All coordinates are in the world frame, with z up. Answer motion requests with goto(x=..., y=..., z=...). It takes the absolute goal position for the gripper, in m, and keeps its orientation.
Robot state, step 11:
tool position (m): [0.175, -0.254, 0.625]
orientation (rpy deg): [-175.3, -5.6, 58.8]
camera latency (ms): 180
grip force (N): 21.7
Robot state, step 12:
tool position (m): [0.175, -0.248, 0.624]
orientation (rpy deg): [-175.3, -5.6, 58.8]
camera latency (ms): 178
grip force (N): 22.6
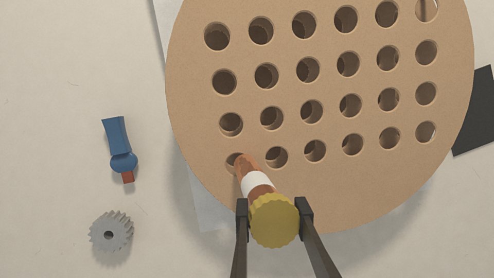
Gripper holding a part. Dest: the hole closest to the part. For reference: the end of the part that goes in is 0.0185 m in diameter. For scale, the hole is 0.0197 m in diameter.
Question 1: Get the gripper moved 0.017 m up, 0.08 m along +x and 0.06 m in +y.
goto(x=0.255, y=-0.188, z=0.641)
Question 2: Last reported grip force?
22.6 N
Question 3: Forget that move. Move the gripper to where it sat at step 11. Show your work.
Now at [0.175, -0.248, 0.624]
Move by [0.000, -0.006, 0.001]
x: 0.175 + 0.000 = 0.175
y: -0.248 - 0.006 = -0.254
z: 0.624 + 0.001 = 0.625
Final answer: goto(x=0.175, y=-0.254, z=0.625)
